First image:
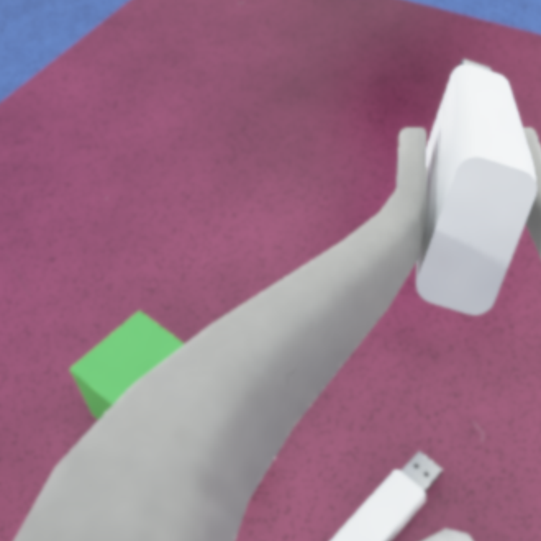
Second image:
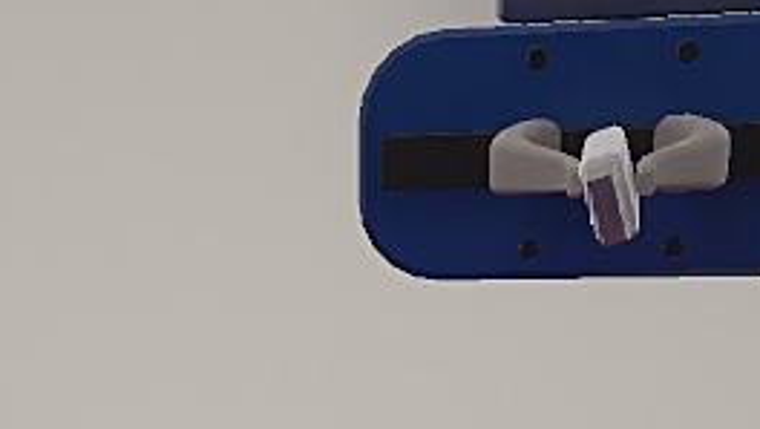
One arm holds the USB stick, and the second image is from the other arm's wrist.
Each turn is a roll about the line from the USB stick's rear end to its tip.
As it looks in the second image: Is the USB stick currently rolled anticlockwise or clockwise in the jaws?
Anticlockwise
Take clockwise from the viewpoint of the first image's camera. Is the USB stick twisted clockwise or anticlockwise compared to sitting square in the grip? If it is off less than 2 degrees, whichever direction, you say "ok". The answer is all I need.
Clockwise
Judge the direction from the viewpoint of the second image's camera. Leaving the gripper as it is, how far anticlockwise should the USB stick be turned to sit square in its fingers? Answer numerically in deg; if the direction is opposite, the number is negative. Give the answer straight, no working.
-18
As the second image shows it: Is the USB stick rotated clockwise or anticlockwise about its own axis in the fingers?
Anticlockwise
